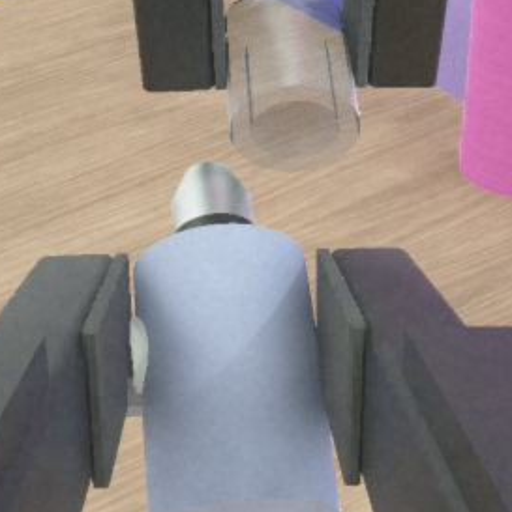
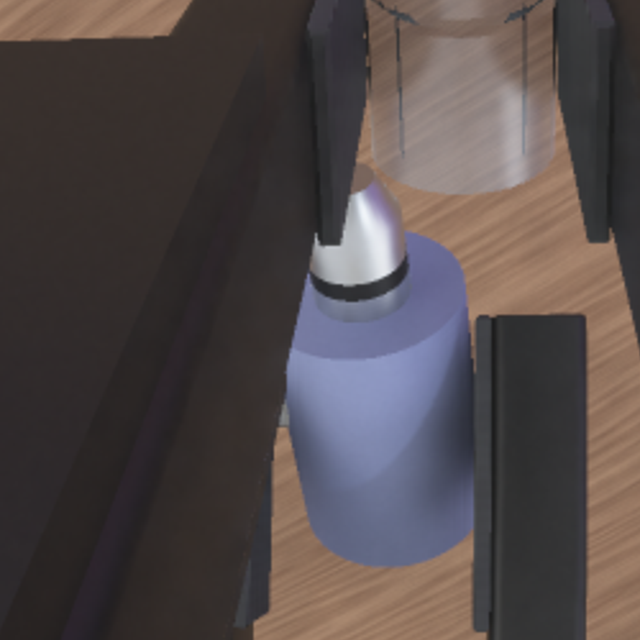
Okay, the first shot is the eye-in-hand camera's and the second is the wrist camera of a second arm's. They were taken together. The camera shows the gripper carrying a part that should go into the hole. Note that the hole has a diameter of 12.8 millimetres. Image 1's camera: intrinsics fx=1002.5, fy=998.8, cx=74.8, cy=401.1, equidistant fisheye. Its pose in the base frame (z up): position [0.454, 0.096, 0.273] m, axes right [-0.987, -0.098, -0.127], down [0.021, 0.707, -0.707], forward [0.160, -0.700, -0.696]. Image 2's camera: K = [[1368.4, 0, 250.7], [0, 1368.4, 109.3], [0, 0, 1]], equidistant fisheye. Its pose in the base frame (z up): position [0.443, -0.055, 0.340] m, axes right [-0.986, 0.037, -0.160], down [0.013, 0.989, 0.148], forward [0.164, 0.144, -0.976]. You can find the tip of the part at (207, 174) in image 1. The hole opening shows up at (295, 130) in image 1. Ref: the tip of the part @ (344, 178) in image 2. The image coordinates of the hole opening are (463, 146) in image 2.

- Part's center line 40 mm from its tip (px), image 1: (237, 440)
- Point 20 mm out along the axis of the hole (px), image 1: (305, 244)
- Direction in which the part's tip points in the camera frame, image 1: [-0.04, -0.93, 0.37]
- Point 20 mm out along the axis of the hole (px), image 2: (464, 305)
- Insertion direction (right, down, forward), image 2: [-0.09, -0.89, -0.45]
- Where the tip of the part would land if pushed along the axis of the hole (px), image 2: (341, 134)
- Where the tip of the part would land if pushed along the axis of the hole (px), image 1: (206, 146)
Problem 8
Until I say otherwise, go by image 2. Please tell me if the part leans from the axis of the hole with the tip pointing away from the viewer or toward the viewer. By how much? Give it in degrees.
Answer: Toward, 4°
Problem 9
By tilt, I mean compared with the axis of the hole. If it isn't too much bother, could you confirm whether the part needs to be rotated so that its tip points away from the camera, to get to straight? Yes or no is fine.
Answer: Yes
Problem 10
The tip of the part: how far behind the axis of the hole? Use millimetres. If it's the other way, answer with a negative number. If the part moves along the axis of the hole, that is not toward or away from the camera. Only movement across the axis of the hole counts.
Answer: 3.7
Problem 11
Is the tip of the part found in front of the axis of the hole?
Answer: No
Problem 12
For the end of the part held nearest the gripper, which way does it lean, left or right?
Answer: right
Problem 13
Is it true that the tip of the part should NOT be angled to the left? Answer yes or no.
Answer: yes
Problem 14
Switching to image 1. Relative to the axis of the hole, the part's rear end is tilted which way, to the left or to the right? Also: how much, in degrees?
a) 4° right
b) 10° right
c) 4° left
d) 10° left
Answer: a
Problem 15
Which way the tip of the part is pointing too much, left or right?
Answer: It points too much to the left.
